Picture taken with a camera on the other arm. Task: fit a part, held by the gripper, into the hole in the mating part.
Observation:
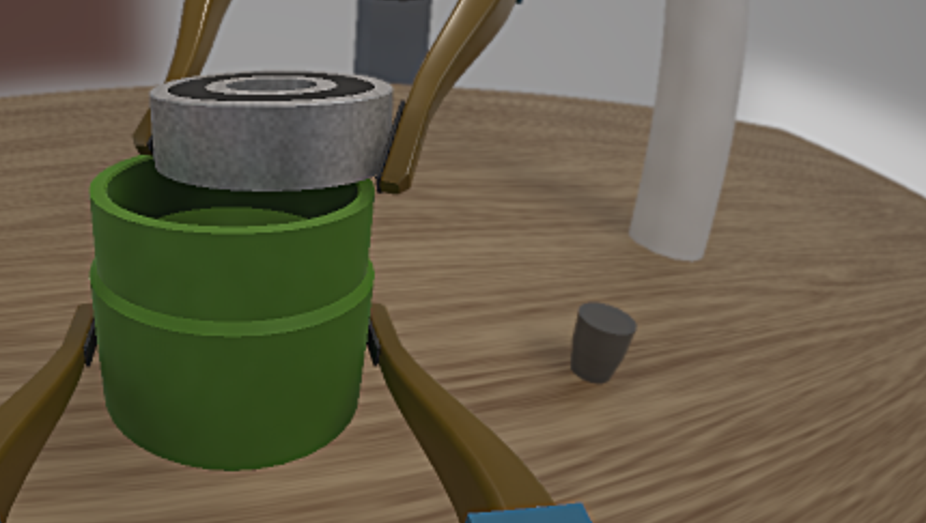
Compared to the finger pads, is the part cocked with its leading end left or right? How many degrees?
Right, 3°
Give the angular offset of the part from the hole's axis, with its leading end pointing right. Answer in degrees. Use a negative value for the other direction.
+3
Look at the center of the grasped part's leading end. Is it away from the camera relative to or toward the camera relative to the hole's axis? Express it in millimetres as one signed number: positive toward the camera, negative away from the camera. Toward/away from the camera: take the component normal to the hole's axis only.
-7.2
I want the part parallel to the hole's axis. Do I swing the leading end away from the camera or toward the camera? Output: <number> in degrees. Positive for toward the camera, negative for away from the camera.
-1
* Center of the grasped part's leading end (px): (272, 155)
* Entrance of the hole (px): (232, 179)
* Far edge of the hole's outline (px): (235, 147)
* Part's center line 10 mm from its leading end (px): (271, 105)
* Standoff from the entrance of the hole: 2.7 mm
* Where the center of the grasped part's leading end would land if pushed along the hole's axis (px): (272, 168)
